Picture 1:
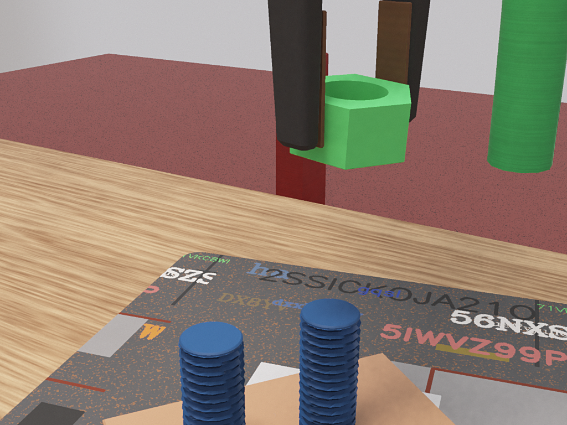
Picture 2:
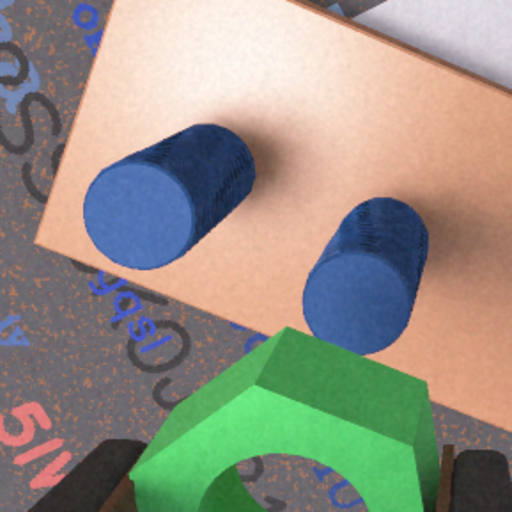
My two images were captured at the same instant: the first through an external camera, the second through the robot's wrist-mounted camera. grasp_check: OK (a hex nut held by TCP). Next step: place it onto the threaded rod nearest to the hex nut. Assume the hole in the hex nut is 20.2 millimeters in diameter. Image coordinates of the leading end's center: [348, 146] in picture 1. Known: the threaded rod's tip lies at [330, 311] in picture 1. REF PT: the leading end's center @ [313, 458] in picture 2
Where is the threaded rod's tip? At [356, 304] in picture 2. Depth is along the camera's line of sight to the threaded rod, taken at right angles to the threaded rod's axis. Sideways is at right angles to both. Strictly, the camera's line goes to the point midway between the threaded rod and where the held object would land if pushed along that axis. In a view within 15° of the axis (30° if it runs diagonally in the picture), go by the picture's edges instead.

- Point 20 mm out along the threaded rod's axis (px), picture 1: [332, 255]
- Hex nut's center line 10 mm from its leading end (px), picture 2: [297, 500]
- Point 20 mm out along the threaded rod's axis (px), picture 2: [340, 341]
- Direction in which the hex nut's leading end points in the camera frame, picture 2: [0.02, -0.33, 0.94]
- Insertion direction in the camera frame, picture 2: [-0.02, -0.26, 0.97]
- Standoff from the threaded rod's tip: 55.4 mm
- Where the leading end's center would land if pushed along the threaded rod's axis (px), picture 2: [364, 325]
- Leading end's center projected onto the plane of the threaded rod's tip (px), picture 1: [342, 314]
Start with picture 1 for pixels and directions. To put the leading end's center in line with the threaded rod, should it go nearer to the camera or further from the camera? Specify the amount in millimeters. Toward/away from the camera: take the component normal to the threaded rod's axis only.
Further, 1.4 mm
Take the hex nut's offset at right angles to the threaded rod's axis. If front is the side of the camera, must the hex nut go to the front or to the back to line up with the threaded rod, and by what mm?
To the back, 1.4 mm.
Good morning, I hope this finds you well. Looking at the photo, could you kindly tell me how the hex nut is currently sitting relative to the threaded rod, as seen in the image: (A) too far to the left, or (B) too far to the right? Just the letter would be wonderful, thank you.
B
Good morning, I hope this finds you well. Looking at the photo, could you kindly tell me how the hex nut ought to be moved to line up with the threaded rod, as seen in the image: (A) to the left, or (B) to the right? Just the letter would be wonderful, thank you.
A
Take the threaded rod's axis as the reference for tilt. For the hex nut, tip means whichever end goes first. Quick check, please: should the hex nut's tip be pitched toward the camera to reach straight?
Yes
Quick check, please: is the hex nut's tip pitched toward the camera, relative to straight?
No
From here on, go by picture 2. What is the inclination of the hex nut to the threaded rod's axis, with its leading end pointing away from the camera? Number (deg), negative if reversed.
-5
